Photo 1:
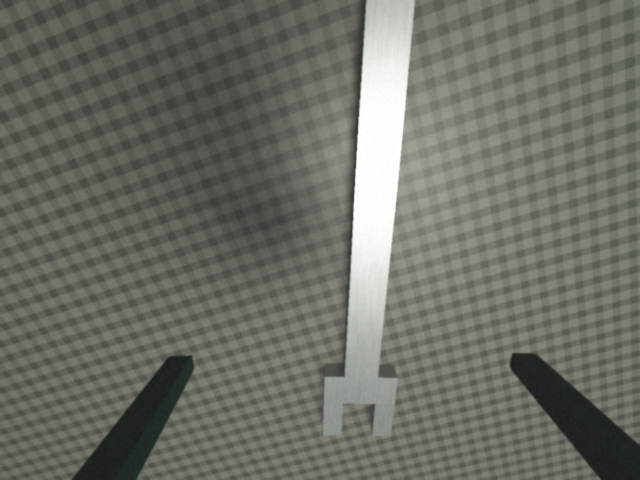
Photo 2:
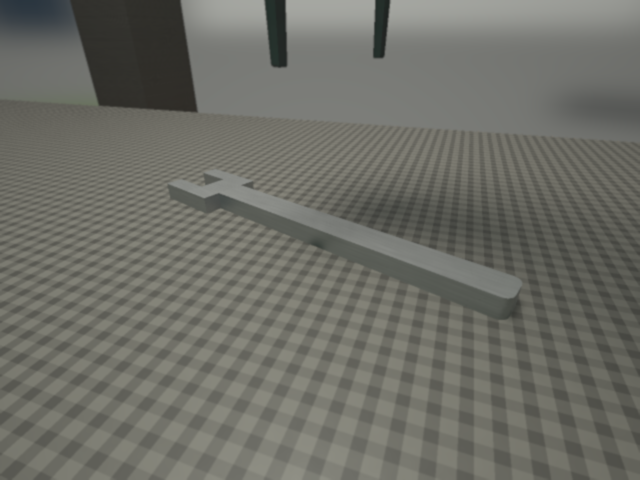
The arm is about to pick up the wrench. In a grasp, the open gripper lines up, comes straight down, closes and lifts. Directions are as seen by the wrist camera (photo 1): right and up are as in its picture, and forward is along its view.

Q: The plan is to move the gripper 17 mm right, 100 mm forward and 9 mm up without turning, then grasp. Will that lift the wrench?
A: No.

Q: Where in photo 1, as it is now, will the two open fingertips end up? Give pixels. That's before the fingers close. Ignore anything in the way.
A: [285, 285] and [439, 284]

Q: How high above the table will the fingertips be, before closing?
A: 16 mm

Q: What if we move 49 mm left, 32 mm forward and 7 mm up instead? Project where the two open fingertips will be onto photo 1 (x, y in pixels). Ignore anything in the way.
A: [107, 314] and [344, 313]

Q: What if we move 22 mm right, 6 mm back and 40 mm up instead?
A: [262, 229] and [602, 228]

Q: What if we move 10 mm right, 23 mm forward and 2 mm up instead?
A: [244, 333] and [499, 331]
